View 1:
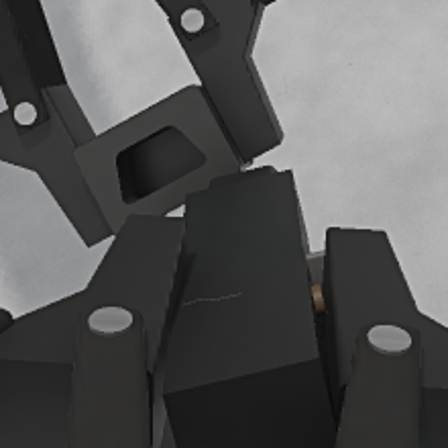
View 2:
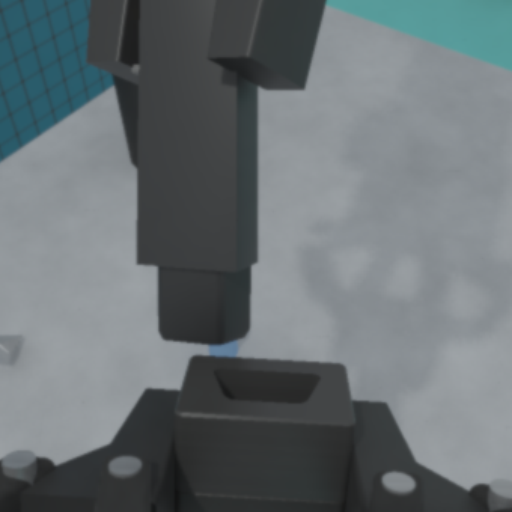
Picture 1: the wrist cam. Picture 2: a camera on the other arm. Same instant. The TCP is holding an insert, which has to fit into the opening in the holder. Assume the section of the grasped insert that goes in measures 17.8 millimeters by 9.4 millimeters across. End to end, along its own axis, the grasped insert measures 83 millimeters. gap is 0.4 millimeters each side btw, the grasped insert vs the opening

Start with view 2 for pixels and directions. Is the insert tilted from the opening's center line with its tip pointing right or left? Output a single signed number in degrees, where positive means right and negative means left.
1
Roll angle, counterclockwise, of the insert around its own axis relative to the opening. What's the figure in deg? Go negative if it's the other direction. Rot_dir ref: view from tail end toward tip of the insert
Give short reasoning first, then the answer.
Across its tip, its midline runs from [159, 333] to [238, 341]
Matched to the opening, that would run from [156, 336] to [240, 338]
So it's rolled about 15° clockwise
So: -15
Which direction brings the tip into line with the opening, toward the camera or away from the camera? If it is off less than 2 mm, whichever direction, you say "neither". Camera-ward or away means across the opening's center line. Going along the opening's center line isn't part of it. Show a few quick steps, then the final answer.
View 2: tip at [198, 337], opening at [266, 385]
View 1: tip at [246, 192], opening at [155, 161]
Let g be the gap along the axis, d the offset away from view 2's camera, and s the offset to the right in view 2
s ≈ -12.3 mm
In view 2 it looks 8.1 mm out along the axis: 0.86 g + 0.51 d + 0.03 s = 8.1
In view 1 it looks 11.6 mm across the axis (down is positive): 0.98 d + 0.2 s = 11.6
Solving: g = 1.3 mm, d = 14.3 mm
So: Toward
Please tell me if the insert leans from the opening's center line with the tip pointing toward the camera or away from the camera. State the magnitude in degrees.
12° toward
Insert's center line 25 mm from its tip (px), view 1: [247, 235]
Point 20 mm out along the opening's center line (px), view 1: [130, 171]
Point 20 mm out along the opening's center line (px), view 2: [272, 274]
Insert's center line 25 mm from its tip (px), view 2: [199, 202]
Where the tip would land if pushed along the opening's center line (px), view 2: [198, 344]
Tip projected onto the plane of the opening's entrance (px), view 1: [247, 191]
